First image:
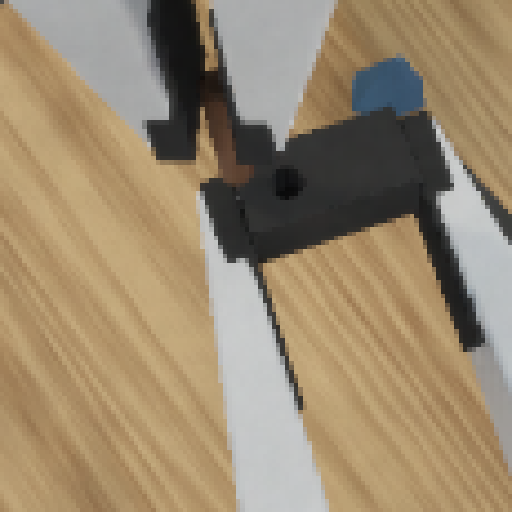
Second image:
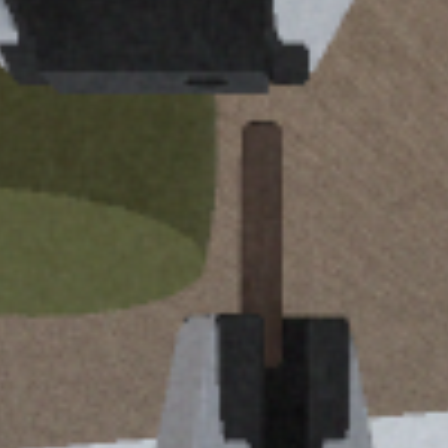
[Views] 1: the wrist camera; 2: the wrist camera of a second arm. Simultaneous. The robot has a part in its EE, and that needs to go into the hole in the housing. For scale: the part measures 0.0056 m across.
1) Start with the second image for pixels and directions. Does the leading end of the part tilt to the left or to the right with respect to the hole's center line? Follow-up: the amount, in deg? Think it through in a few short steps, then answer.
Leading end at x=261, y=122
20 mm back along its center line: x=261, y=274
If it were straight, that would be at x=260, y=274
The difference has a component of 0.8 px to the right
At about 7.66 px/mm, that's 0.8 / 7.66 = 0.1 mm
Its back end leans asin(0.1 / 20) = 0° that way
=> 0°

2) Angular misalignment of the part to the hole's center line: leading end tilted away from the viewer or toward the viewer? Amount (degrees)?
0°

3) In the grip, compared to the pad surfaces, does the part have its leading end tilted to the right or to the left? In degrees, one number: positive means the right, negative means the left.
-1

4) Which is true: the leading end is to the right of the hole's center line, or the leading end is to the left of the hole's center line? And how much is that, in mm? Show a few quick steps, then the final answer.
Leading end at x=261, y=122, hole at x=206, y=82
Gap along the axis ≈ 5.0 mm
Pushed straight in, it lands at x=261, y=86
Its miss has a component of 55.7 px to the right
Scale that way ≈ 7.39 px/mm
Offset = 55.7 / 7.39 = 7.5 mm
=> 7.5 mm right

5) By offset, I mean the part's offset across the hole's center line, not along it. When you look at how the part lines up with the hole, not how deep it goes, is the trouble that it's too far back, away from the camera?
Yes

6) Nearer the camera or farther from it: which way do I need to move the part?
Nearer the camera.
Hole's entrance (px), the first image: x=287, y=182
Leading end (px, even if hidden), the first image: x=237, y=170
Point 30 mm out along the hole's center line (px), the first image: x=277, y=104
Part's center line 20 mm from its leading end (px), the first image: x=225, y=118
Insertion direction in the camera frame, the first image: [0.00, 0.48, 0.88]
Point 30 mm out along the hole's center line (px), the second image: x=201, y=313
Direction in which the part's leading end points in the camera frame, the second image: [0.00, -0.96, 0.27]
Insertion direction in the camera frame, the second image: [0.00, -0.96, 0.27]
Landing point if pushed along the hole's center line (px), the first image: x=239, y=182

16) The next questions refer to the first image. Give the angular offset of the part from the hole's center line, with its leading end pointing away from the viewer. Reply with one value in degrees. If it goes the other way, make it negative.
0
